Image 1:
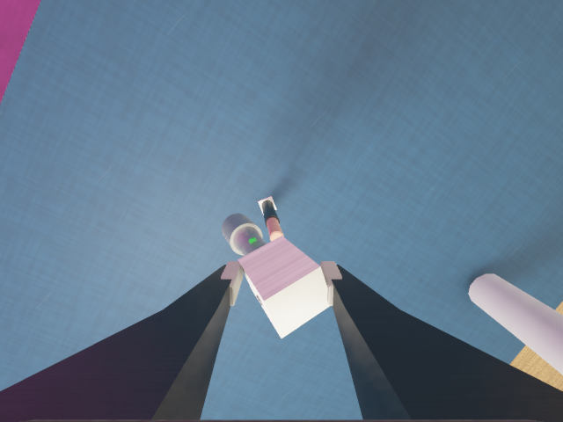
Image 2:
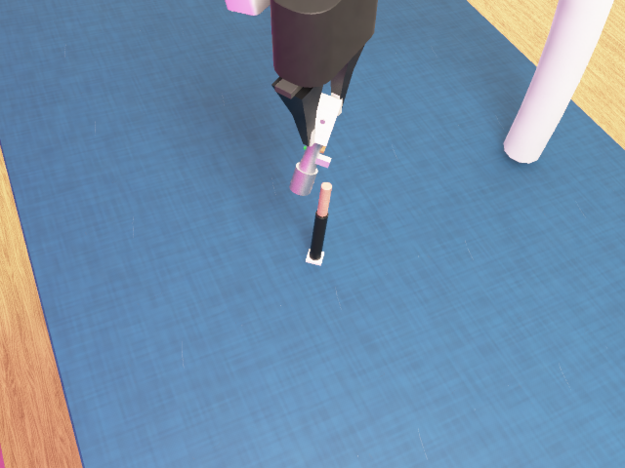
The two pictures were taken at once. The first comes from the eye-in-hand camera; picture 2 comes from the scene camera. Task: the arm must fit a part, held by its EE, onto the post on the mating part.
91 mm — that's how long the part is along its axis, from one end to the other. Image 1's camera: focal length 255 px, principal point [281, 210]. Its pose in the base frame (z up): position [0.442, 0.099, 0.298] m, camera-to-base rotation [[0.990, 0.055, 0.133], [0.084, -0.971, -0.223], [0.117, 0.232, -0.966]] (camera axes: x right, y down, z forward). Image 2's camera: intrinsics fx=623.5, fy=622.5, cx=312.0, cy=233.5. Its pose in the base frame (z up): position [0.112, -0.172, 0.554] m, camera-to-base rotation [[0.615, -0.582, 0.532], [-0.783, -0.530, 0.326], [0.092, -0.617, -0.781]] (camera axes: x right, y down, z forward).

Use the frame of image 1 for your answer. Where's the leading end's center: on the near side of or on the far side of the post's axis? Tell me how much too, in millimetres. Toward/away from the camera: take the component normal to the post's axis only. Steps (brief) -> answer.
Image 1: leading end at [236, 227], post at [277, 238]
Image 2: leading end at [299, 189], post at [326, 185]
Let g be the gap along the axis, d the offset away from image 1's camera, and s the offset to the right in image 1
s ≈ -28.1 mm
In image 1 it looks -14.9 mm out along the axis: 0.35 g + 0.92 d + 0.2 s = -14.9
In image 2 it looks -7.6 mm out along the axis: 0.69 g - 0.28 d + 0.67 s = -7.6
Solving: g = 10.5 mm, d = -14.1 mm
So: near side, 14.1 mm
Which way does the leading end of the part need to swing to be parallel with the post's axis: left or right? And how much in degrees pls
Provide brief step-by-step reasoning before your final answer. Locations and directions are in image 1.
Leading end at [236, 227]
50 mm back along its center line: [262, 257]
If it were straight, that would be at [231, 257]
The difference has a component of 30.4 px right
At about 2.01 px/mm, that's 30.4 / 2.01 = 15.1 mm
Its tail end leans asin(15.1 / 50) = 18° that way, so its leading end points left
So: right, 18°
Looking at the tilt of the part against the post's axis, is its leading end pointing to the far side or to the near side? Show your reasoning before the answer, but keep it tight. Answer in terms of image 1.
Leading end at [236, 227]
50 mm back along its center line: [262, 257]
If it were straight, that would be at [231, 257]
The difference has a component of 5.0 px to the far side
At about 1.85 px/mm, that's 5.0 / 1.85 = 2.7 mm
Its tail end leans asin(2.7 / 50) = 3° that way, so its leading end points to the near side
So: near side
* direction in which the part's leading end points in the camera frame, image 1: [-0.41, -0.25, 0.88]
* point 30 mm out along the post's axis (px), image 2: [330, 163]
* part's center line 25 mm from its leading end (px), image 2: [307, 167]
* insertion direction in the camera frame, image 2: [-0.09, 0.62, 0.78]
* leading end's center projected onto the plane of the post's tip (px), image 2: [298, 197]
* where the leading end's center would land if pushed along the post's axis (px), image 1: [237, 223]
